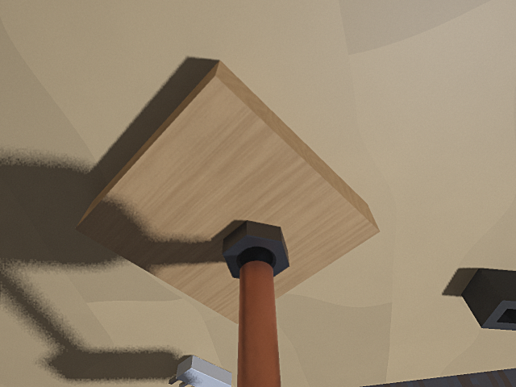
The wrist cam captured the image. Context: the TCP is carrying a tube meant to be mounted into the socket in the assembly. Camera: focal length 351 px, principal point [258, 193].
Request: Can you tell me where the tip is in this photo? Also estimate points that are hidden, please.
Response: [256, 272]
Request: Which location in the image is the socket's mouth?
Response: [256, 261]
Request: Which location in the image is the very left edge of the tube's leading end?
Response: [239, 272]
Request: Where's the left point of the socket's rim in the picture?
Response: [239, 261]
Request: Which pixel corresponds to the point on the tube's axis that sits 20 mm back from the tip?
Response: [257, 317]
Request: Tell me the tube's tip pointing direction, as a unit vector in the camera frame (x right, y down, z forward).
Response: [-0.02, -0.62, 0.79]
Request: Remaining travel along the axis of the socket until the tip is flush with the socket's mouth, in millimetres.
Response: 3.1 mm
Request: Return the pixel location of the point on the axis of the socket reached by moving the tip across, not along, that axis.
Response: [256, 266]
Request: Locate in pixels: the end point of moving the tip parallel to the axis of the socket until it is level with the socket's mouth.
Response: [256, 266]
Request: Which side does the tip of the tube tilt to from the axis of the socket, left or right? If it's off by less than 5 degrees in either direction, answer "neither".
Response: neither
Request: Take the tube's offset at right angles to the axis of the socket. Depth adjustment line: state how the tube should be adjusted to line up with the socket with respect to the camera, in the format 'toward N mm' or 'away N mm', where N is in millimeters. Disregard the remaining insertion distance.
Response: toward 2.9 mm
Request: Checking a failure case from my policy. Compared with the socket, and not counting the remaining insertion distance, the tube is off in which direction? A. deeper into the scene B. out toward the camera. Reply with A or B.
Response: A
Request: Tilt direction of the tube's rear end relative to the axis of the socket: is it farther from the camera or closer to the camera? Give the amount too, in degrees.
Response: 4 degrees farther
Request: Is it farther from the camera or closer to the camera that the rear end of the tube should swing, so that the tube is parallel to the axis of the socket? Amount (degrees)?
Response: 4 degrees closer
